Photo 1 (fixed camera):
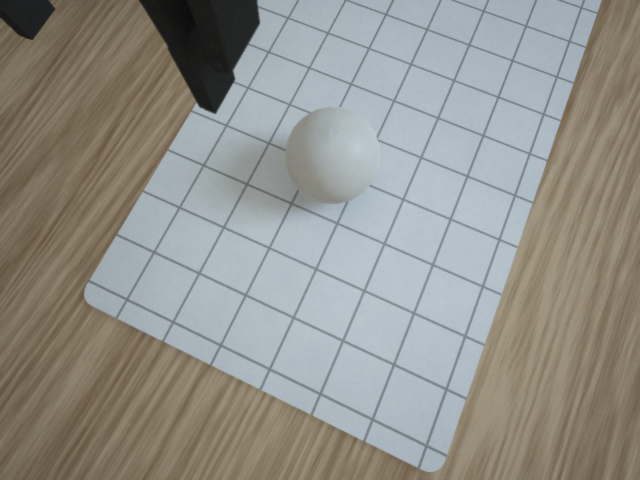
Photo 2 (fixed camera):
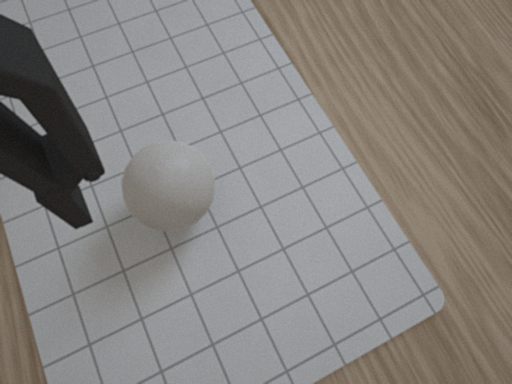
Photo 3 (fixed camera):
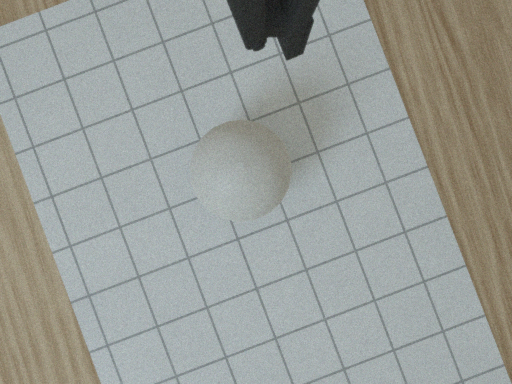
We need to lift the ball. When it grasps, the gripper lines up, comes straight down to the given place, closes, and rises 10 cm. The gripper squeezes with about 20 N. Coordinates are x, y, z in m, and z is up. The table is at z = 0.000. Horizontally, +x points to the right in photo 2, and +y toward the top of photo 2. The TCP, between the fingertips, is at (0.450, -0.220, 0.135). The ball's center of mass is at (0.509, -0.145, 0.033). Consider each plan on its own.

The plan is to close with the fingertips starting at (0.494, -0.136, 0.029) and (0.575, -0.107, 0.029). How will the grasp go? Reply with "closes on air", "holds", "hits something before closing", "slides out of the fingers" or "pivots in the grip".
hits something before closing

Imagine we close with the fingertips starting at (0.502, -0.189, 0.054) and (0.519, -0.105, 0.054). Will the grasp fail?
Yes.

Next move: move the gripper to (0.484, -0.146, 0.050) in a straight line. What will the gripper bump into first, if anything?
The ball

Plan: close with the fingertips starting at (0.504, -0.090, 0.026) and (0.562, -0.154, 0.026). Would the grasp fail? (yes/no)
yes

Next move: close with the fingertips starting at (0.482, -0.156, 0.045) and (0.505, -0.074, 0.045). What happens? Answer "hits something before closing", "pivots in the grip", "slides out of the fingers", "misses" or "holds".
hits something before closing

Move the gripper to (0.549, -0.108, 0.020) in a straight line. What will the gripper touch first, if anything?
The ball
